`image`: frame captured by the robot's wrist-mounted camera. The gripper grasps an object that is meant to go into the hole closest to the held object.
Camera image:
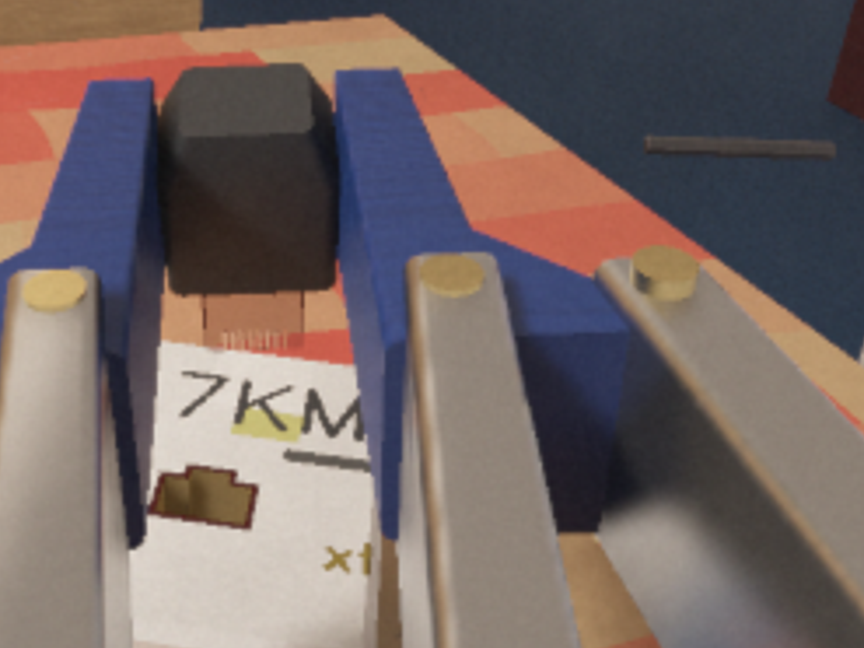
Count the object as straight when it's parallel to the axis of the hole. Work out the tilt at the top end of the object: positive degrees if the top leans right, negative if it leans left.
-4°
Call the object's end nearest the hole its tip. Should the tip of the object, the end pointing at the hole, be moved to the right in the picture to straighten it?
No
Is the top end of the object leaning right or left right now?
Left
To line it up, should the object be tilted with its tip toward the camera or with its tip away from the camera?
Tilt it 19° with its tip toward the camera.
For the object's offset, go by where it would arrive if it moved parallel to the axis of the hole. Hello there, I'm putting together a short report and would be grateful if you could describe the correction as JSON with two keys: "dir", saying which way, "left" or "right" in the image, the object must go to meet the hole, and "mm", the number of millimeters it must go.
{"dir": "left", "mm": 5.0}
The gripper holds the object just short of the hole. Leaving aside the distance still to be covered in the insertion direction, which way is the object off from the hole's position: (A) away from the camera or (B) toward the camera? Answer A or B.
B
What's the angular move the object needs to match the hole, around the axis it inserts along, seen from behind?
10 degrees clockwise
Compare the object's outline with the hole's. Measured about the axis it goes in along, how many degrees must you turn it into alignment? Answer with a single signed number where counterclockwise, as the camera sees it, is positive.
-10 degrees
